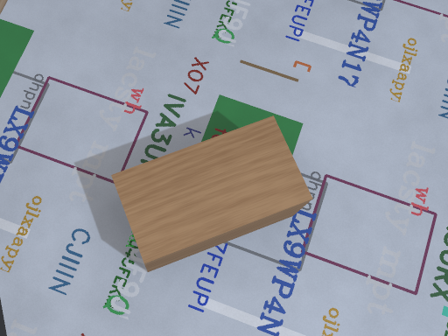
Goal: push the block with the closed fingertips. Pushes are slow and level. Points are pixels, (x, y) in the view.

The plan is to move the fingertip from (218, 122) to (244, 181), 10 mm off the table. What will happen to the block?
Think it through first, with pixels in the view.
In the view, it goes mostly down.
The center of mass is at (208, 197). Projected to the push's height, it's at (206, 201).
The push's line passes right of the center of mass.
Pushing down, right of the center of mass, turns it clockwise.
Answer: It slides, and turns clockwise by about 30° (seen from above).
